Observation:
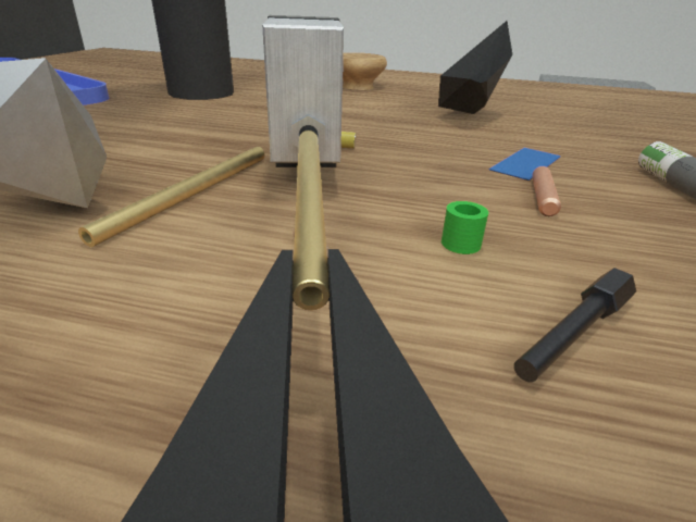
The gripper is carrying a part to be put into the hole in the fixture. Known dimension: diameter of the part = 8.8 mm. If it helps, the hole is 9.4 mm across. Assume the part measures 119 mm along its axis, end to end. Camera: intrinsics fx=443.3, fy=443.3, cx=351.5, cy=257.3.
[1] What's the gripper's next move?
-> It's lined up and straight, so push it straight in.
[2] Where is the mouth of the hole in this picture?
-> (308, 134)
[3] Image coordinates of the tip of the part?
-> (308, 140)
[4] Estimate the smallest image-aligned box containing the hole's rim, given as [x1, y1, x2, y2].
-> [298, 125, 318, 144]
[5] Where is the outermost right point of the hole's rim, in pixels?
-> (318, 135)
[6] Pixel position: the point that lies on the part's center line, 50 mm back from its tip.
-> (309, 181)
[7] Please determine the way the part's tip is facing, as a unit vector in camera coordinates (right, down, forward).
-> [-0.09, -0.53, 0.85]
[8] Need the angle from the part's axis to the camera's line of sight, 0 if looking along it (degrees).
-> 17°
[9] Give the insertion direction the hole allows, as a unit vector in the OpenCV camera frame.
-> [-0.09, -0.52, 0.85]
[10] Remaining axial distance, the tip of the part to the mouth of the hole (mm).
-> 9.0 mm
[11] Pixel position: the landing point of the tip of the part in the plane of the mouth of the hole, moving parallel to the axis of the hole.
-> (308, 134)
